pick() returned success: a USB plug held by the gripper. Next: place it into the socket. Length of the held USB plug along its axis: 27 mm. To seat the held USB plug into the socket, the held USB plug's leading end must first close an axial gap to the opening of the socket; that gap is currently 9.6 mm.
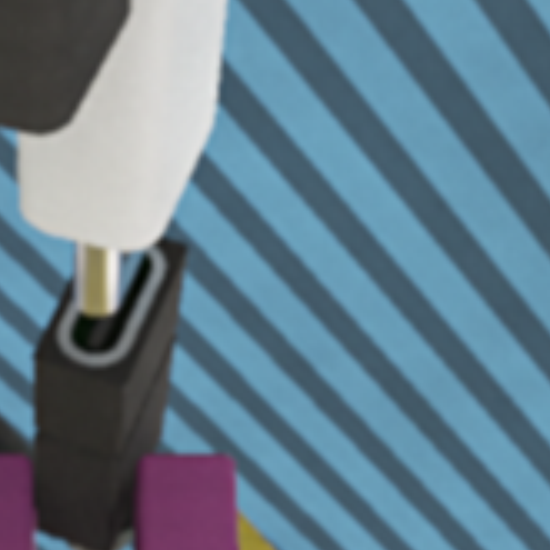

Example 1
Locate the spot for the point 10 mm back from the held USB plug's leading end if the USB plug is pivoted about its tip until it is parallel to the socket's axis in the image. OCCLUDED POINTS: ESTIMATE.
(123, 136)
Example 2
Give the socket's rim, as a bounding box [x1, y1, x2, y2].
[70, 245, 153, 356]
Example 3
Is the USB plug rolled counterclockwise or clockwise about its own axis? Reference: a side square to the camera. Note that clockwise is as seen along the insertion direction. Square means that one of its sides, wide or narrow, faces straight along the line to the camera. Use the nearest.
clockwise
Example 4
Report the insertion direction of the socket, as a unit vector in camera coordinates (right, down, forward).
[0.01, 0.51, 0.86]
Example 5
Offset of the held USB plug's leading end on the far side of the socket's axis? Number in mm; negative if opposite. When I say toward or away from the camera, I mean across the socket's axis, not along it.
-5
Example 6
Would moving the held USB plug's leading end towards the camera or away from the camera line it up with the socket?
away
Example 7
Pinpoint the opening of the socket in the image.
(112, 299)
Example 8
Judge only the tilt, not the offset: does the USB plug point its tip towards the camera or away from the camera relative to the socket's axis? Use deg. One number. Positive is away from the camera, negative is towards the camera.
-6
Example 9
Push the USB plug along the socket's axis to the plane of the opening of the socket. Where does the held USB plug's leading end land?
(107, 364)
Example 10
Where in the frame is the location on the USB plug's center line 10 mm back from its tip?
(120, 122)
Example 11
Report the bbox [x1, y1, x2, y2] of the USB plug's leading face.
[74, 214, 153, 318]
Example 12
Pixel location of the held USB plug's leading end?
(114, 264)
